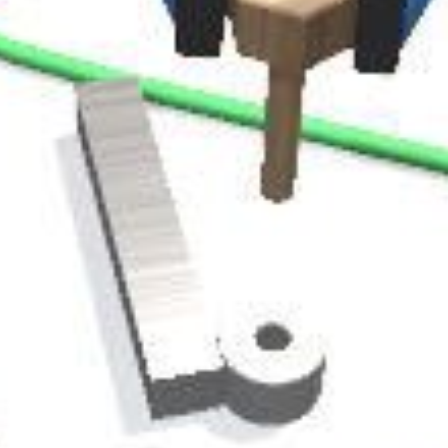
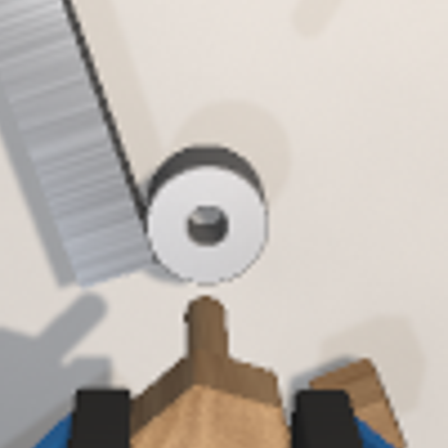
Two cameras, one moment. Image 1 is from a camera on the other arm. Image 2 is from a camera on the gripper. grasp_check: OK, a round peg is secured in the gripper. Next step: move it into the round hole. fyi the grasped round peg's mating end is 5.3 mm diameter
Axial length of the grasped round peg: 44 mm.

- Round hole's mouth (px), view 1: (272, 337)
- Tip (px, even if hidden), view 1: (277, 192)
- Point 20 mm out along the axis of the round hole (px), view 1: (279, 263)
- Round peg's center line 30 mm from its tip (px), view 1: (288, 49)
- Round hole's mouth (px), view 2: (207, 226)
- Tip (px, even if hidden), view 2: (205, 313)
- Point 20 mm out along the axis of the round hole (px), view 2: (210, 268)
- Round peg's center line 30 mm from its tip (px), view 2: (210, 409)
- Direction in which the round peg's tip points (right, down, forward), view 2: [0.00, -0.38, 0.92]
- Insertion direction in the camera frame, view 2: [0.00, -0.38, 0.92]
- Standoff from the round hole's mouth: 37 mm
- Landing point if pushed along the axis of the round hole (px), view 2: (200, 228)
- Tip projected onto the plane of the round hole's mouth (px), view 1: (266, 337)
